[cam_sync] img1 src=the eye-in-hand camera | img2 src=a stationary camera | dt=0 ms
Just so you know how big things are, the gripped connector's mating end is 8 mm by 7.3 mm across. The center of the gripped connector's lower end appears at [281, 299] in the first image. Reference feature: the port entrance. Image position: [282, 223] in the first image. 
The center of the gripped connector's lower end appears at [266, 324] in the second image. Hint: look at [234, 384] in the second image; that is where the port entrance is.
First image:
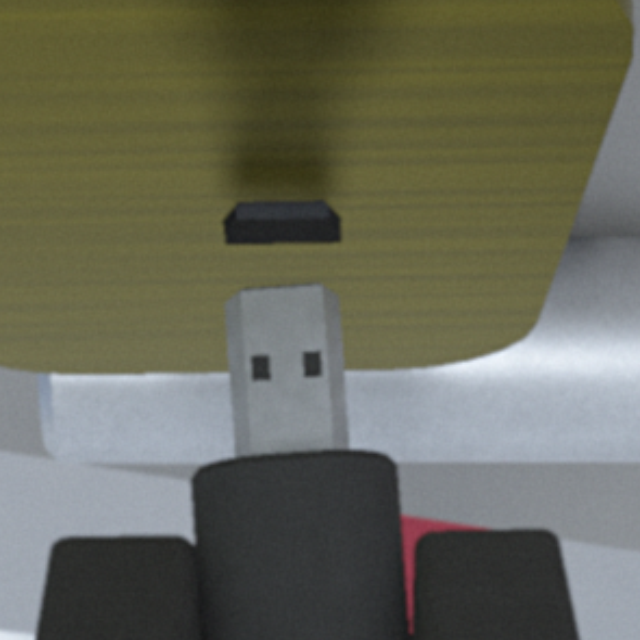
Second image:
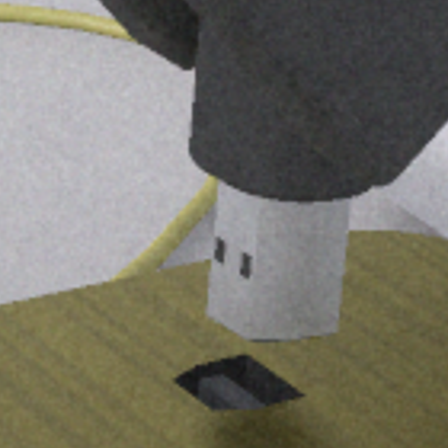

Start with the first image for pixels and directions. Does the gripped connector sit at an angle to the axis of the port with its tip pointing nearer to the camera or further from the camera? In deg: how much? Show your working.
If it were straight, the gripped connector would be seen about 69° from end-on
It's seen about 74° from end-on
Its back end leans 74 - 69 = 5° further from the camera, so its tip points nearer to the camera
So: nearer, 5°
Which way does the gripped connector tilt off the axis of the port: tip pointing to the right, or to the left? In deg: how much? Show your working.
Tip at [281, 299]
20 mm back along its center line: [301, 580]
If it were straight, that would be at [285, 577]
The difference has a component of 15.9 px to the right
At about 14.51 px/mm, that's 15.9 / 14.51 = 1.1 mm
Its back end leans asin(1.1 / 20) = 3° that way, so its tip points to the left
So: left, 3°
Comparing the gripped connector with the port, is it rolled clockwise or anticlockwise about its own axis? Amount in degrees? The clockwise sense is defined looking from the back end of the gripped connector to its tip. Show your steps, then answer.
Across its tip, its midline runs from [224, 303] to [338, 295]
Matched to the port, that would run from [224, 303] to [338, 295]
So it's rolled about 0°
So: 0°
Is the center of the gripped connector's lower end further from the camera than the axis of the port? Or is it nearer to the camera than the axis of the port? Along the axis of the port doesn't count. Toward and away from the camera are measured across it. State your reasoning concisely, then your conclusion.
The first image: tip at [281, 299], port at [282, 223]
The second image: tip at [266, 324], port at [234, 384]
Let g be the gap along the axis, d the offset away from the first image's camera, and s the offset to the right in the first image
s ≈ -0.1 mm
In the first image it looks 5.2 mm out along the axis: 0.92 g + 0.39 d = 5.2
In the second image it looks 2.2 mm across the axis (right is positive): 0.83 d - 0.55 s = 2.2
Solving: g = 4.6 mm, d = 2.6 mm
So: further
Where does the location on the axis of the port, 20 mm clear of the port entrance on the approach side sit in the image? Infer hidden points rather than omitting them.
[286, 503]
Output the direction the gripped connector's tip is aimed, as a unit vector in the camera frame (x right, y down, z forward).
[-0.07, -0.99, 0.09]
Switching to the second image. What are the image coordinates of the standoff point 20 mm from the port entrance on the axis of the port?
[248, 139]
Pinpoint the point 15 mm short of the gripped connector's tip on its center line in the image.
[285, 134]
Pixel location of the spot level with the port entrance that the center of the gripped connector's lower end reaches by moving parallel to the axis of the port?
[263, 378]
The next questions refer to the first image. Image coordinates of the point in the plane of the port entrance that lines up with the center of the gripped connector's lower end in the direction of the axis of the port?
[280, 237]
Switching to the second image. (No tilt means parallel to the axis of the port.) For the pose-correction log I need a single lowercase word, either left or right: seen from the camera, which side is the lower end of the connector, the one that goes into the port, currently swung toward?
left
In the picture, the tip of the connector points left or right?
left
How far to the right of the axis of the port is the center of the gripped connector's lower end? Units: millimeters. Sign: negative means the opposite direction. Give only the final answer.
2.2
